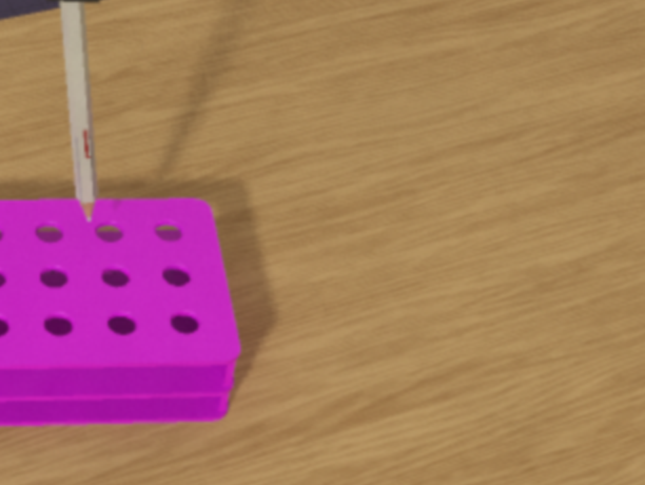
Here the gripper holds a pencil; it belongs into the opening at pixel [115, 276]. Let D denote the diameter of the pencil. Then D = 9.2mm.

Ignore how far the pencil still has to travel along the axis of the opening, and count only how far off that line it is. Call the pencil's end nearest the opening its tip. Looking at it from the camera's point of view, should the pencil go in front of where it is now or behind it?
front
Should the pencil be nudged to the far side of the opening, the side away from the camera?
No
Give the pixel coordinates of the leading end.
(89,220)
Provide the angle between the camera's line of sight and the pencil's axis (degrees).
46 deg
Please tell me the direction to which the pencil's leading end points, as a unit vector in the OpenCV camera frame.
[0.06, 0.78, 0.62]
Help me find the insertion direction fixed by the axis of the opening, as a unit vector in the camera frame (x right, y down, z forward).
[-0.07, 0.77, 0.64]
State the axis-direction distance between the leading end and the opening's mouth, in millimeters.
20.8 mm
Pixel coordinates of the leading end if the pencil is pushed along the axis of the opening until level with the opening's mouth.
(85,254)
